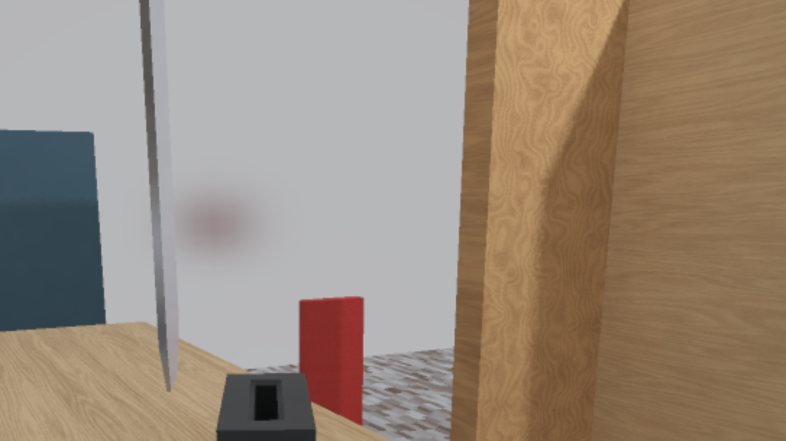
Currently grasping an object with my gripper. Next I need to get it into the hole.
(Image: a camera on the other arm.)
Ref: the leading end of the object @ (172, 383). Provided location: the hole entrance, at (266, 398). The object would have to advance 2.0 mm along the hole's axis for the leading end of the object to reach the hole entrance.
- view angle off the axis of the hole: 74 degrees
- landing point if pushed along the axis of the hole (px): (172, 395)
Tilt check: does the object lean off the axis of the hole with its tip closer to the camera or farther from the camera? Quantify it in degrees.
farther, 1 degree
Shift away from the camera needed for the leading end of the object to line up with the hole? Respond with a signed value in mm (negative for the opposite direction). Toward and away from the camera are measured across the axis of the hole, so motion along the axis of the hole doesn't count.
-2.9
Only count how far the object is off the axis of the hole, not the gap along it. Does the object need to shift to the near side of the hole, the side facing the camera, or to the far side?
near
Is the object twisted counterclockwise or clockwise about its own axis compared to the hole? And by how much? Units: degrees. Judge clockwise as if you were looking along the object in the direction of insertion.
counterclockwise, 1 degree
